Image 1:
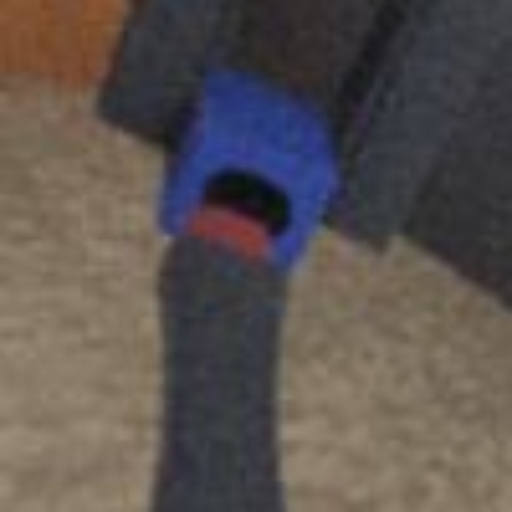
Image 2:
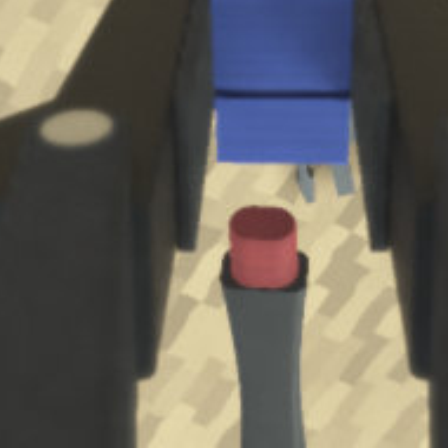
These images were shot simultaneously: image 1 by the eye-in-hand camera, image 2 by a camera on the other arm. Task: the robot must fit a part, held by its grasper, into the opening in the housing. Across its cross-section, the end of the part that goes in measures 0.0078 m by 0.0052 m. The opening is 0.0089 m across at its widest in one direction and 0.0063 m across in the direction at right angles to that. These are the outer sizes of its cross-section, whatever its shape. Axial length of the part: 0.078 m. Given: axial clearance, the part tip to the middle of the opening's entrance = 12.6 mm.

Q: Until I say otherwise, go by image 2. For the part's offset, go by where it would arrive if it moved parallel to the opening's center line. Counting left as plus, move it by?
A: -2.5 mm
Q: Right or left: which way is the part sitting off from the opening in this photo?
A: left
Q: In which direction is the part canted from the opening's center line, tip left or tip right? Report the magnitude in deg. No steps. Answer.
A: left, 1°
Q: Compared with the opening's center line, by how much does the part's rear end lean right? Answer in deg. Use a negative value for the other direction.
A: 1
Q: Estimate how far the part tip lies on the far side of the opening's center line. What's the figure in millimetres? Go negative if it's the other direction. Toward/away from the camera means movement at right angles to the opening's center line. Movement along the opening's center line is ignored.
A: -0.5
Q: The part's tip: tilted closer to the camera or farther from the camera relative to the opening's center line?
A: closer
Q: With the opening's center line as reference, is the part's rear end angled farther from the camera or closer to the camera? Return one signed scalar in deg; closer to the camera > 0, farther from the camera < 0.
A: -4
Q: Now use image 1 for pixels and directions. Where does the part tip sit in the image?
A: [224, 240]
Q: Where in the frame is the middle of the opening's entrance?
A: [246, 207]
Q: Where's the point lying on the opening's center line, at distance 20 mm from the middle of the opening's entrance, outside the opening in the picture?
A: [248, 291]
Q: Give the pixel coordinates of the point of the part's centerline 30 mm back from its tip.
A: [219, 428]
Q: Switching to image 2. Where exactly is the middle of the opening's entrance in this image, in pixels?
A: [283, 131]
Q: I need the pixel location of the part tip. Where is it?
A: [262, 222]
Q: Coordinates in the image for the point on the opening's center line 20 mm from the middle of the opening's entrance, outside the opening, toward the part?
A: [284, 266]
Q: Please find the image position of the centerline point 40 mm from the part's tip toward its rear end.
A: [272, 435]
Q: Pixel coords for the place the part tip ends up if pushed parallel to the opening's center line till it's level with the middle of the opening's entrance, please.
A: [260, 135]
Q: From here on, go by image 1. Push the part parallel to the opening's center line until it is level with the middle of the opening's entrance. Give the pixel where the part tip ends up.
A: [224, 190]
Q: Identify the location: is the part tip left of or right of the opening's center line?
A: left
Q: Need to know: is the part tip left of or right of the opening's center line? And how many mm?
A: left, 2.0 mm
